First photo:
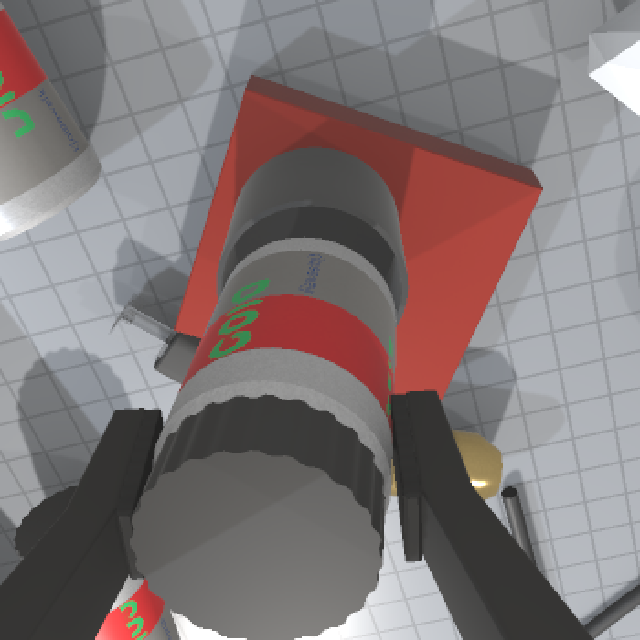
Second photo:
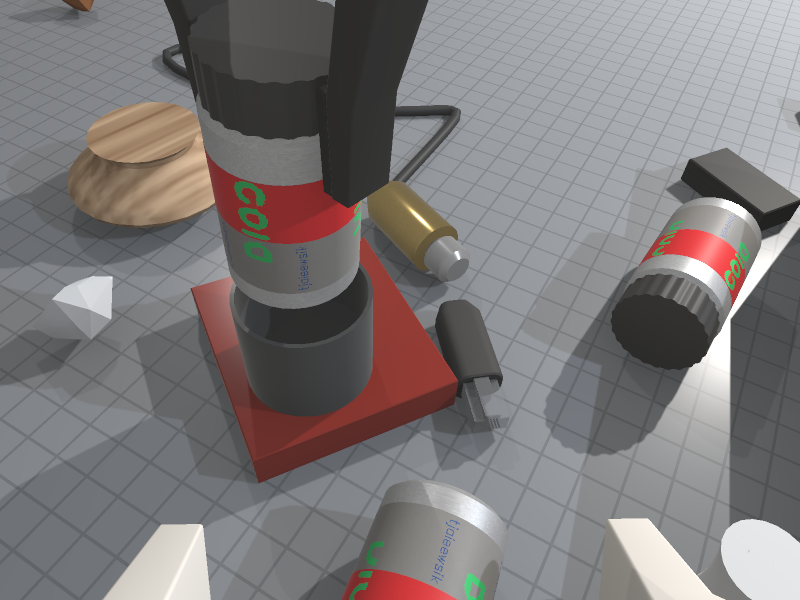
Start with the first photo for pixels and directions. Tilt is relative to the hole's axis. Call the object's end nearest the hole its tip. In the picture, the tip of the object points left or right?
right
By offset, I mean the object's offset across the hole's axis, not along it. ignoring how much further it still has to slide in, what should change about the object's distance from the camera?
make it farther
